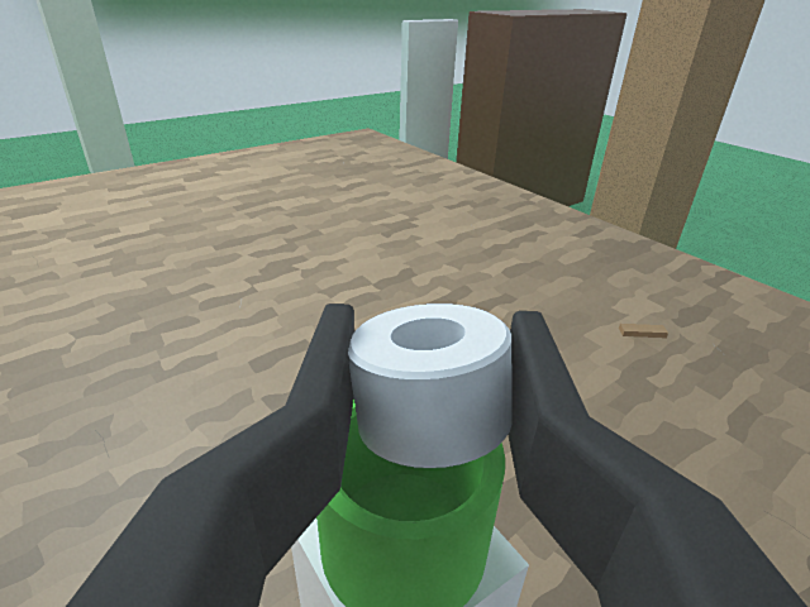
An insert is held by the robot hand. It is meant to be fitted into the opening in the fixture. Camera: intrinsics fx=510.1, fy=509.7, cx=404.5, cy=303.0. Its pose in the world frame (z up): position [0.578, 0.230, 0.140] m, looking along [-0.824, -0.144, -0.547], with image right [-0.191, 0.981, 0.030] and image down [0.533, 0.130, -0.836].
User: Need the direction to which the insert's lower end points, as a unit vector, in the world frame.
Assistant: [0.17, 0.15, -0.97]
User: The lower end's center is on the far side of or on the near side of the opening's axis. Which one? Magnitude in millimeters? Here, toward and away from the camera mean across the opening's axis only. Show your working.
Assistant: Lower end at (434, 416), opening at (408, 449)
Gap along the axis ≈ 9.8 mm
Pushed straight in, it lands at (431, 451)
Its miss has a component of 0.4 px to the near side
Scale that way ≈ 3.93 px/mm
Offset = 0.4 / 3.93 = 0.1 mm
Answer: 0.1 mm to the near side
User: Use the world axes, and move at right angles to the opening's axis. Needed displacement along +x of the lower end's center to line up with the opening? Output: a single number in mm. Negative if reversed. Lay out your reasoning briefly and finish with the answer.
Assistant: Move right ≈ -4.6 mm, along [-0.11, 0.99, 0.00]
Move to the far side ≈ 0.1 mm, along [-0.99, -0.11, 0.00]
x: -4.6 × -0.11 + 0.1 × -0.99 = 0.4 mm
Answer: 0.4
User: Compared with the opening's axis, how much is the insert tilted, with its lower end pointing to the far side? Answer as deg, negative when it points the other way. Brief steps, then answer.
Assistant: If it were straight, the insert would be seen about 45° from end-on
It's seen about 56° from end-on
Its back end leans 56 - 45 = 11° to the far side, so its lower end points to the near side
Answer: -11
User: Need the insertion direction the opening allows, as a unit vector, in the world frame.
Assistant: [0.00, 0.00, -1.00]
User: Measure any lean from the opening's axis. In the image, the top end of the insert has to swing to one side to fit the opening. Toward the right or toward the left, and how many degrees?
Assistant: Toward the right, 8°
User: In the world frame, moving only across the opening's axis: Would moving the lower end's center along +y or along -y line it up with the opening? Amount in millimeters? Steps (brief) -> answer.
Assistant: Move right ≈ -4.6 mm, along [-0.11, 0.99, 0.00]
Move to the far side ≈ 0.1 mm, along [-0.99, -0.11, 0.00]
y: -4.6 × 0.99 + 0.1 × -0.11 = -4.6 mm
Answer: 4.6 mm -y
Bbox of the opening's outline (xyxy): [332, 396, 484, 517]
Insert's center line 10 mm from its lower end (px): (430, 370)
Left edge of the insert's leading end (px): (359, 418)
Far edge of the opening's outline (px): (413, 396)
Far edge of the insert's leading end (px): (437, 377)
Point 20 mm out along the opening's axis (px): (412, 373)
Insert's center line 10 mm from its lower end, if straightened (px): (437, 376)
